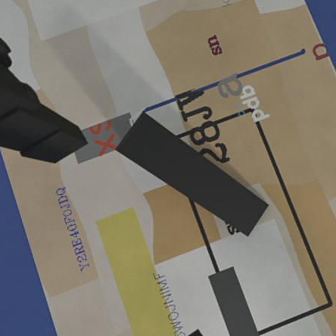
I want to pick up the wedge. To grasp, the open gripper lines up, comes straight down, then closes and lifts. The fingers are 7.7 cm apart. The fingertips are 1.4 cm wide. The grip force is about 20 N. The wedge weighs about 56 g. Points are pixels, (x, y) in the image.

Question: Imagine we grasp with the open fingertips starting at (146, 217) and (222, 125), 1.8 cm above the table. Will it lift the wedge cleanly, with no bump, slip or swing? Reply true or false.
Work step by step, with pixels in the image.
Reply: Way in: clear.
The fingers overlap it by 1.7 cm from their tips.
Width at the pads: 2.7 cm
Once gripped, the pads press on it about 5° from head-on.
Weight: about 56 g
Center of mass: (184, 169), 0.1 cm horizontally from the middle of where it's gripped
The pads can hold that.
Answer: true
